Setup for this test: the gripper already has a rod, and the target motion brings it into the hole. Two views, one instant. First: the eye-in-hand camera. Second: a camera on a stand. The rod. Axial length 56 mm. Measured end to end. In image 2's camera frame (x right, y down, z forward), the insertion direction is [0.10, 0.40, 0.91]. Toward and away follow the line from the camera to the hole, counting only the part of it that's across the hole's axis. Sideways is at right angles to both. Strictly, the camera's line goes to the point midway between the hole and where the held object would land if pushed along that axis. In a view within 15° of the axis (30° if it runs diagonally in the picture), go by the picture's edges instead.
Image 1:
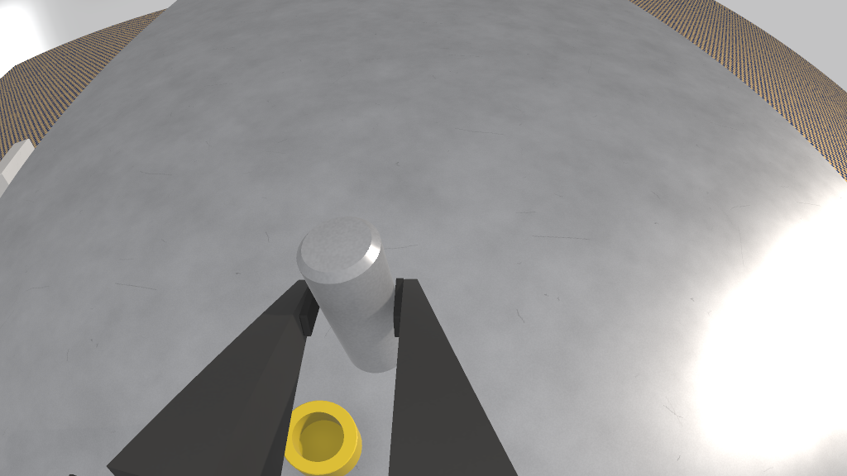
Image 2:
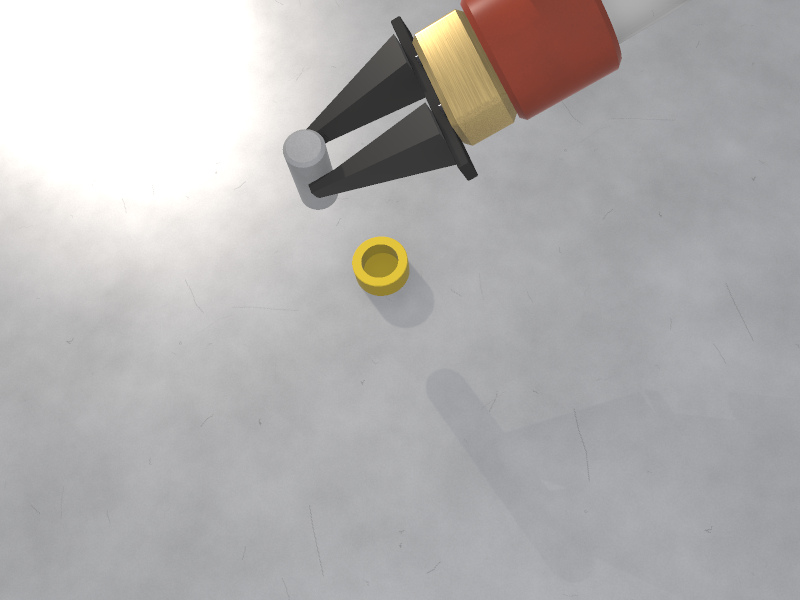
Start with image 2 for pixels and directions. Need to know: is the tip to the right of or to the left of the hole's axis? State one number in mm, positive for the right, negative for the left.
-22
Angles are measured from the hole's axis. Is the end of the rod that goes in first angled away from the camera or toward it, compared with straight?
away
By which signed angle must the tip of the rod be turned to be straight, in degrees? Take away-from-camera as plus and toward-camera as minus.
-6°
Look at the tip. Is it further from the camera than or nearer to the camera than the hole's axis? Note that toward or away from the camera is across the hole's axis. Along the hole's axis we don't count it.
further
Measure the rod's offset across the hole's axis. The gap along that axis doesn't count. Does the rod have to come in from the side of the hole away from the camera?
Yes
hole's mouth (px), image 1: (317, 436)
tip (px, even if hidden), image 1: (379, 346)
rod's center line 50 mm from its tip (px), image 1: (341, 257)
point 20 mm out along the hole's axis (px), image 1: (306, 422)
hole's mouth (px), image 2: (379, 260)
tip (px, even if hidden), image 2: (319, 193)
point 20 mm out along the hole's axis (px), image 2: (375, 245)
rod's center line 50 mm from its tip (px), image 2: (305, 151)
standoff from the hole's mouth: 47 mm
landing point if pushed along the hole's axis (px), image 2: (333, 232)
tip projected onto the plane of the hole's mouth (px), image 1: (389, 394)
